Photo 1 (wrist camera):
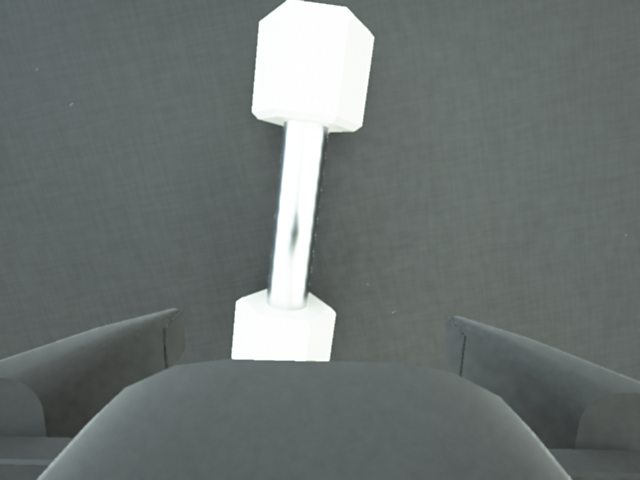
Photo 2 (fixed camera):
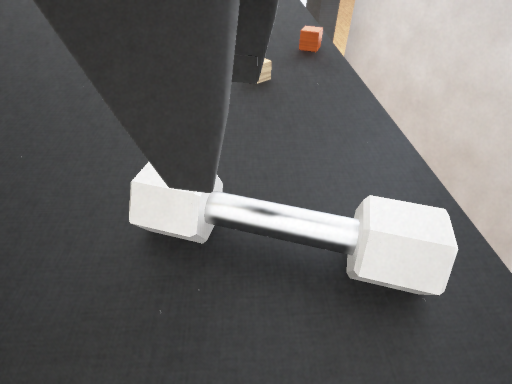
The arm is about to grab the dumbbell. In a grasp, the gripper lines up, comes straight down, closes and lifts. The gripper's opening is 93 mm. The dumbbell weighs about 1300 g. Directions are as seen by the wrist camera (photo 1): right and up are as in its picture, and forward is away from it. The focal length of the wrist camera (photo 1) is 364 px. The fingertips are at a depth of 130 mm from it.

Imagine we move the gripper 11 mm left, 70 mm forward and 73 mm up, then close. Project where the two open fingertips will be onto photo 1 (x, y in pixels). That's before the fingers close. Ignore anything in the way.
(212, 166) and (381, 170)

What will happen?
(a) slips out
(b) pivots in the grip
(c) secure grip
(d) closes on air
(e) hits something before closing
b

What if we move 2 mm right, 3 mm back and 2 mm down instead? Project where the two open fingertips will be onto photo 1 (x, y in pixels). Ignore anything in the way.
(186, 338) and (452, 345)

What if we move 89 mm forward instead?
(239, 293) and (393, 297)

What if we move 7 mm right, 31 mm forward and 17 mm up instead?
(227, 273) and (436, 278)

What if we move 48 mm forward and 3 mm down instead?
(221, 311) and (410, 316)

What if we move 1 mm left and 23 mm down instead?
(183, 395) and (442, 401)

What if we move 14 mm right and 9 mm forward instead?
(230, 324) and (473, 330)

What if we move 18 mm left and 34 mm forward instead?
(173, 311) and (379, 316)

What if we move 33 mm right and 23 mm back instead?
(267, 349) and (580, 356)
